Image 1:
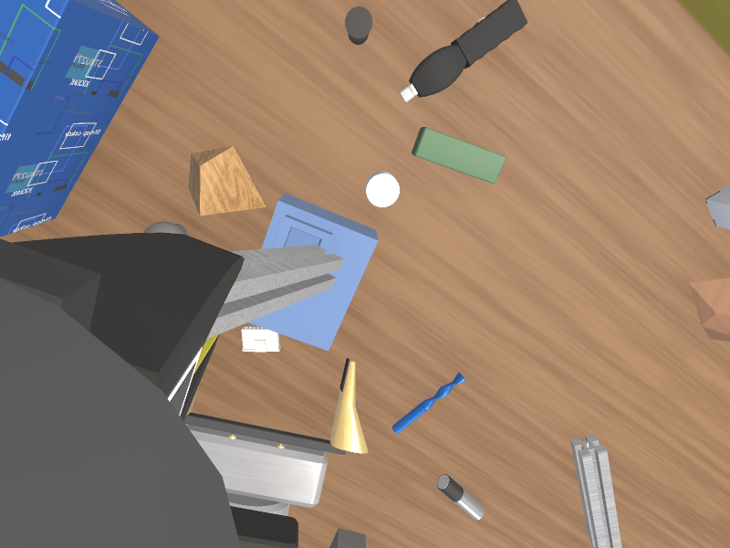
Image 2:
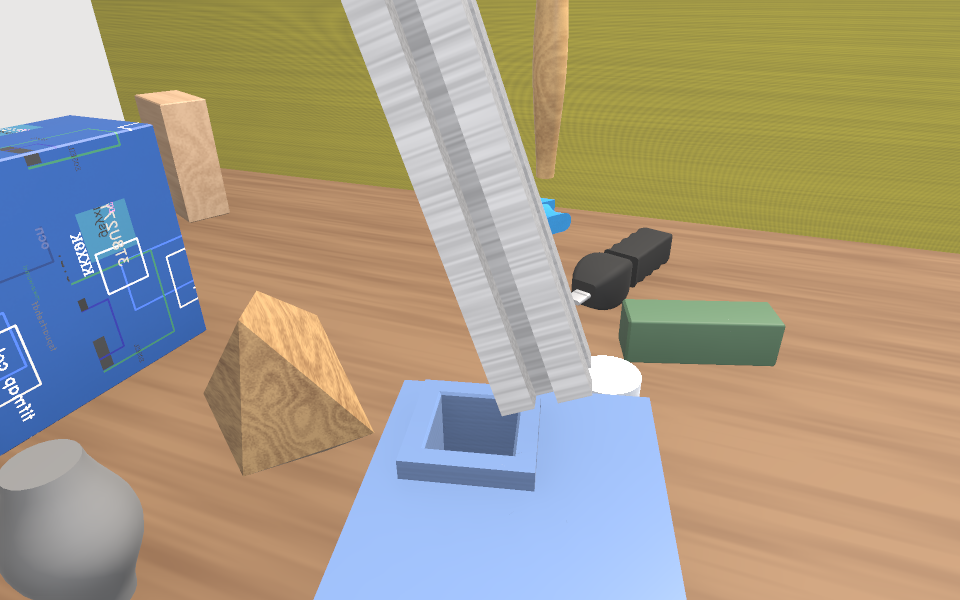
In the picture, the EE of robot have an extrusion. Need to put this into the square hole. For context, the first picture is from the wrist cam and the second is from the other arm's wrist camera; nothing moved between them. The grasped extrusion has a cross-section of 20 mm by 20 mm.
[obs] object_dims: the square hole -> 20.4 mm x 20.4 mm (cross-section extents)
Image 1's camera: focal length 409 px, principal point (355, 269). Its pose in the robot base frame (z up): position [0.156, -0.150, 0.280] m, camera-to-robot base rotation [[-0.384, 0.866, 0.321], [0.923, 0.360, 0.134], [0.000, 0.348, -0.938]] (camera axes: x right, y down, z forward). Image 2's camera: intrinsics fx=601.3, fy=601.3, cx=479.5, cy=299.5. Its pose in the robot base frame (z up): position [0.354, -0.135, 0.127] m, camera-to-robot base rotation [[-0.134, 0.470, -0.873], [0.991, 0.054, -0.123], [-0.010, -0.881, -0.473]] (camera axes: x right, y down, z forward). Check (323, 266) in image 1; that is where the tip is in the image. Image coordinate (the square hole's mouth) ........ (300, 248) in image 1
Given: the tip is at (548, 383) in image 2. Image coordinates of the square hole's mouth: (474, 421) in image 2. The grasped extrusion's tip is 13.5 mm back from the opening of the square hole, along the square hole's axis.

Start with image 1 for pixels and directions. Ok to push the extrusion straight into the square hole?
No. Tilt the extrusion's rear end 20 degrees right and 9 degrees farther from the camera, pivoting on its tip. Shift the extrusion 17.2 mm left and 2.3 mm closer to the camera. Then guide it straight in.
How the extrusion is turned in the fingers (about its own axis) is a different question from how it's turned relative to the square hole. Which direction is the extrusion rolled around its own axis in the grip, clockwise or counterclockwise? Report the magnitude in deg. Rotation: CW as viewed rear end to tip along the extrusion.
counterclockwise, 2 degrees
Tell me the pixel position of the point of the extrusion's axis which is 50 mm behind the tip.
(288, 274)
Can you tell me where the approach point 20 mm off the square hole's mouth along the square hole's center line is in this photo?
(296, 258)
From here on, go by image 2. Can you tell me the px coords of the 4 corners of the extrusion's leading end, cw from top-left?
(511, 373), (590, 353), (592, 395), (501, 416)
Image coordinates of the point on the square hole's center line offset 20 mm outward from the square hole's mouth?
(473, 352)
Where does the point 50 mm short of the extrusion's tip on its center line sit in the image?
(473, 172)
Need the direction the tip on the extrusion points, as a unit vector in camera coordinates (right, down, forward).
[0.34, 0.90, 0.29]
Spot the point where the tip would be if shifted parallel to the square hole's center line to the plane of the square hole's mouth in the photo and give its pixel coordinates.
(546, 429)
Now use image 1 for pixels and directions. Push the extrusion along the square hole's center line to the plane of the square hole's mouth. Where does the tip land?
(325, 259)
